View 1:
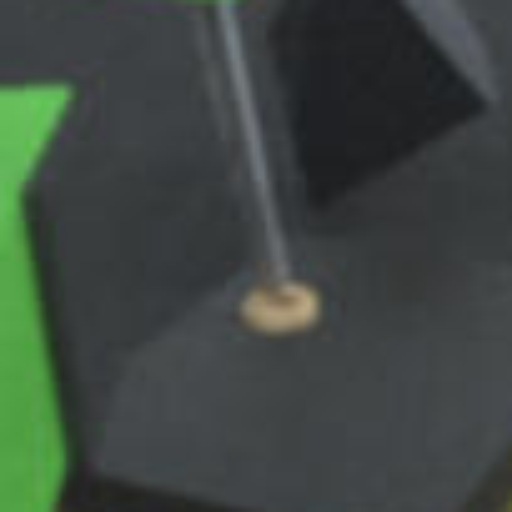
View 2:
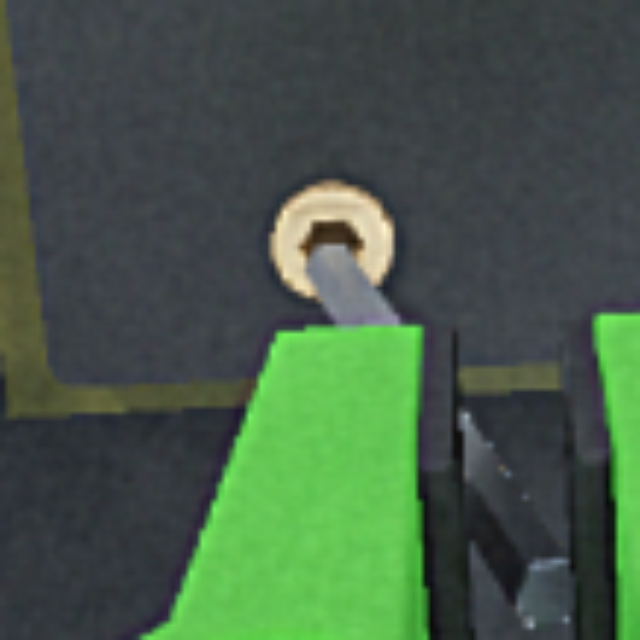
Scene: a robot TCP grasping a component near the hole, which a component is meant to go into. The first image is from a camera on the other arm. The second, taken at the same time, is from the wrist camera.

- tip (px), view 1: (273, 286)
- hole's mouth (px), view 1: (280, 300)
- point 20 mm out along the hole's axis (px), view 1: (270, 167)
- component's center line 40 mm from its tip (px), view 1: (219, 44)
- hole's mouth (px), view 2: (332, 248)
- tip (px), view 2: (330, 266)
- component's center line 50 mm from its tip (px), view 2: (486, 500)
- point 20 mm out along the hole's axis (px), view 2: (317, 334)
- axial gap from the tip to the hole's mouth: 2 mm
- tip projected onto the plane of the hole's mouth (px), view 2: (332, 259)
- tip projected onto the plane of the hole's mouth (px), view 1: (274, 298)
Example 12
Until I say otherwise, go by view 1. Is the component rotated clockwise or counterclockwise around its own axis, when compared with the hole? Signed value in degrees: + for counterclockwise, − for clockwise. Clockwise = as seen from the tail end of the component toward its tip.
0
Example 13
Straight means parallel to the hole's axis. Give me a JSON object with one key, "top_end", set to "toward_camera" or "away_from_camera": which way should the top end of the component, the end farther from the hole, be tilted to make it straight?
{"top_end": "away_from_camera"}
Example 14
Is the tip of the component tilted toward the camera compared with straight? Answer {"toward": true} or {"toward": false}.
{"toward": false}
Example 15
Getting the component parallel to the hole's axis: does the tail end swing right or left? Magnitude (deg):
right, 6 deg
